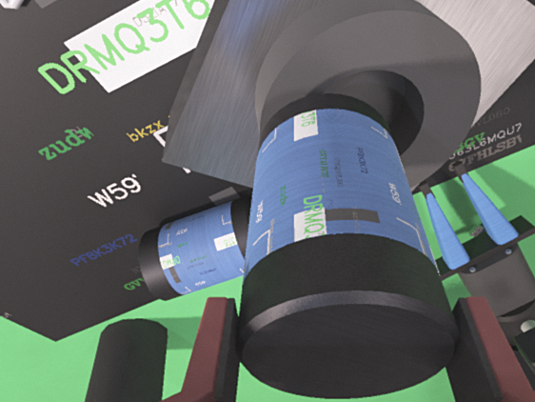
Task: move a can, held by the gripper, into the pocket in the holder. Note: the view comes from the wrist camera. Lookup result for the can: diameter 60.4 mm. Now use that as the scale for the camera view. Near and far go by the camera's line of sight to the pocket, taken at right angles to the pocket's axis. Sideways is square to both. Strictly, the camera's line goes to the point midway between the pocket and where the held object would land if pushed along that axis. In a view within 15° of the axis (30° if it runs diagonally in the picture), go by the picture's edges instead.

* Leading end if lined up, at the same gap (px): (375, 149)
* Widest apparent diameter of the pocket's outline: 127 px
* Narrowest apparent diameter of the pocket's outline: 97 px
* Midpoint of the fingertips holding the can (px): (342, 319)
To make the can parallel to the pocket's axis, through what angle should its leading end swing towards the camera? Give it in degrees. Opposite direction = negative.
+4
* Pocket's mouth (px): (364, 127)
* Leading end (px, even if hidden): (324, 150)
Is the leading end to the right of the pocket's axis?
No
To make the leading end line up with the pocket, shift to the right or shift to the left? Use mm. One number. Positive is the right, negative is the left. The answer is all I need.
+21.4
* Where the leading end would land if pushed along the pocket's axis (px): (316, 127)
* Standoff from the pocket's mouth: 18.7 mm
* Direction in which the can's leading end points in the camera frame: [0.00, -0.64, 0.76]
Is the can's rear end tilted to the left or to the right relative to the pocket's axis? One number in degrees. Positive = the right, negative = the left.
-8
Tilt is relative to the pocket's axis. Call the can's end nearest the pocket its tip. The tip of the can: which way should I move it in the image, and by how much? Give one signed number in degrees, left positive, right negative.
8°
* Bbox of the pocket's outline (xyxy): [303, 69, 424, 174]
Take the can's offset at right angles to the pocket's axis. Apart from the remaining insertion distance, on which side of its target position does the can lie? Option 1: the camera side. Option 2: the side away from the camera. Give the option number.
1
